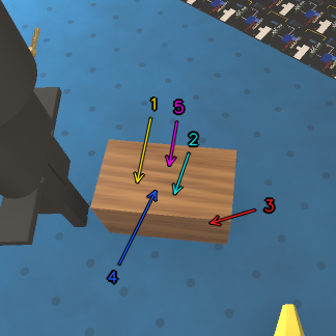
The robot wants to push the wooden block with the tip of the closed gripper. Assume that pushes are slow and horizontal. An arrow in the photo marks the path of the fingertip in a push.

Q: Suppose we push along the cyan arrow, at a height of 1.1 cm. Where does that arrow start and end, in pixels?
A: From (188, 153) to (174, 193)

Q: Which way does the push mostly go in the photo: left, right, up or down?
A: down

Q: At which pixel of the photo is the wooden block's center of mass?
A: (169, 193)

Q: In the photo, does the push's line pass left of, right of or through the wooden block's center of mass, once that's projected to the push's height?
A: Through it

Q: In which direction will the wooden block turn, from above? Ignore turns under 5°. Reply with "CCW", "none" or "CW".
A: none
